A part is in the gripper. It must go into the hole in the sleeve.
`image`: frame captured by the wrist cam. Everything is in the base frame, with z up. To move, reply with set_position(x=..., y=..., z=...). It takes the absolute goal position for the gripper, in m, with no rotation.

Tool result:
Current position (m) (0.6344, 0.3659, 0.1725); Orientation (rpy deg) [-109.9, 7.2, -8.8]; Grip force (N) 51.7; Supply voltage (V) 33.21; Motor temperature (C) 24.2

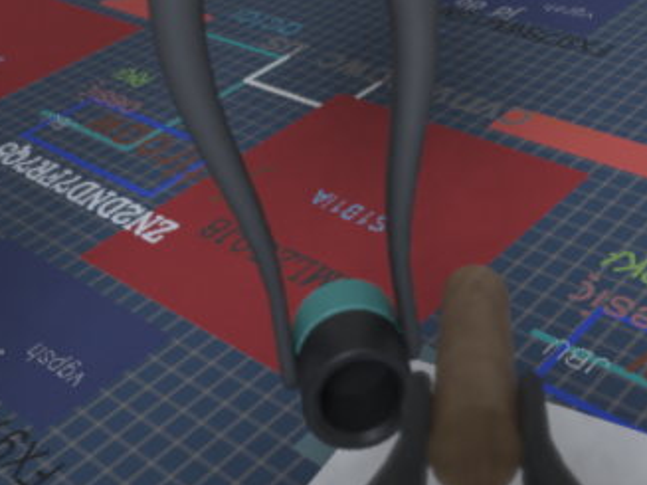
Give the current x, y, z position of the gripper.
(0.6344, 0.3659, 0.1725)
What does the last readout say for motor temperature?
24.2 C
